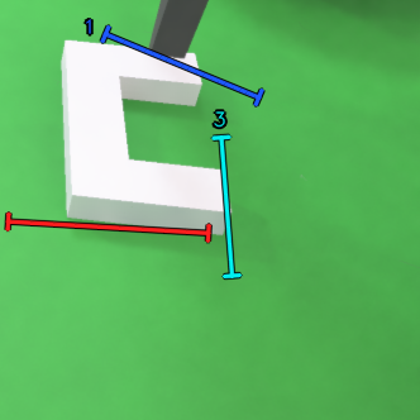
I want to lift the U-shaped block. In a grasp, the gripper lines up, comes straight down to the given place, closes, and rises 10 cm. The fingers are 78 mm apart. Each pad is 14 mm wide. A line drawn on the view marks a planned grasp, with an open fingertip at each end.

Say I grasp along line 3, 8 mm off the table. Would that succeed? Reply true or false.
true
